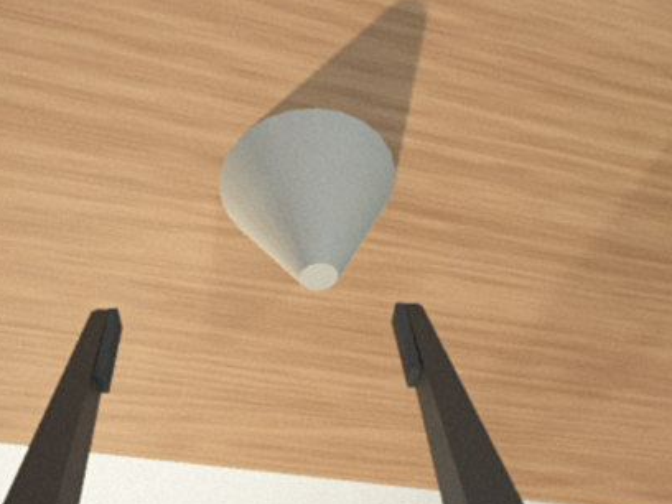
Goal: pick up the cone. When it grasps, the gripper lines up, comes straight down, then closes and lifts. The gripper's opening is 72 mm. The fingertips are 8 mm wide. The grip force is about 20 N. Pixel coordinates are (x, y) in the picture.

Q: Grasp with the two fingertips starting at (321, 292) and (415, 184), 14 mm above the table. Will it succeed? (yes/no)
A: no
